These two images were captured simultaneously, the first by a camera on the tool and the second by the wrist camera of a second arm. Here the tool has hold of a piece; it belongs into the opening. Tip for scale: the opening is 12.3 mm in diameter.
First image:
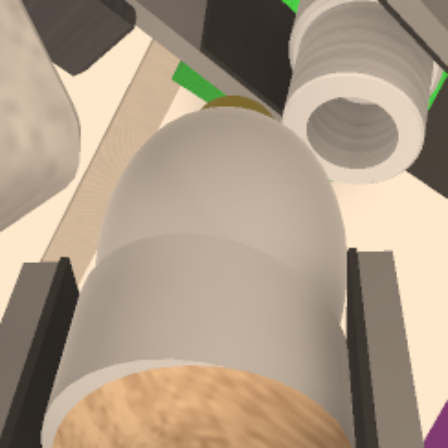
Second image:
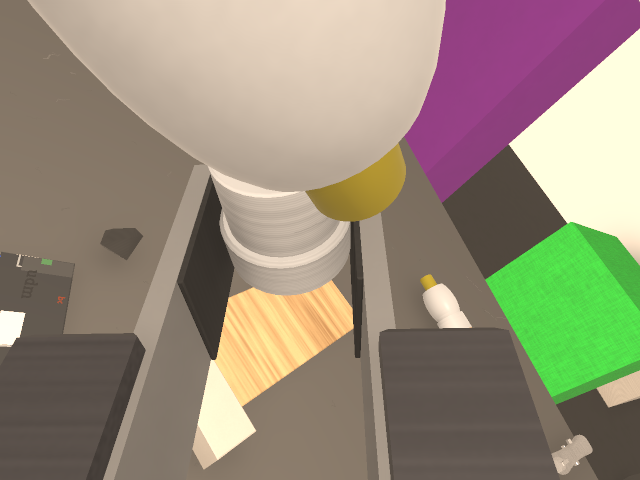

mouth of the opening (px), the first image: (352, 134)
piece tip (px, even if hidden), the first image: (235, 136)
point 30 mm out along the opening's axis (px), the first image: (318, 321)
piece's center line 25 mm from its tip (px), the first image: (226, 245)
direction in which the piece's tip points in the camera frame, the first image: [-0.01, -0.72, 0.69]
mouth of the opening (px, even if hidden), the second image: (273, 145)
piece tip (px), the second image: (357, 181)
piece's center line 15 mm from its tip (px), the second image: (310, 86)
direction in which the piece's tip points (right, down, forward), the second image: [0.36, 0.47, 0.80]
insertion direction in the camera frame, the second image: [0.05, 0.59, 0.80]
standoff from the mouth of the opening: 2.8 mm
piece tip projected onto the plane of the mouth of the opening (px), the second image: (357, 197)
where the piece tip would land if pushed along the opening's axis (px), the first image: (239, 121)

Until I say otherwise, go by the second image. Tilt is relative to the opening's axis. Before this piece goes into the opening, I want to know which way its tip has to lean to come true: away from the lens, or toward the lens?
Toward the lens

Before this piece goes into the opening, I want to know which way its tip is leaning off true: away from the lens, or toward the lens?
Away from the lens

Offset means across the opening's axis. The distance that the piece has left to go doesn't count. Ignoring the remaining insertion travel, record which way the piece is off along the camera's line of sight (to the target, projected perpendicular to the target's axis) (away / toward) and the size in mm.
Toward, 11.0 mm

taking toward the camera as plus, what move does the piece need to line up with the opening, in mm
-11.0 mm

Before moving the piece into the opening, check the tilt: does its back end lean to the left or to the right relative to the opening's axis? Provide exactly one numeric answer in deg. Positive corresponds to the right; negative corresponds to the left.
-19

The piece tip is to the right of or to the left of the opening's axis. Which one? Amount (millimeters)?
10.5 mm right

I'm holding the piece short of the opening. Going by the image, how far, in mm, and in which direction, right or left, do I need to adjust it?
10.5 mm, left
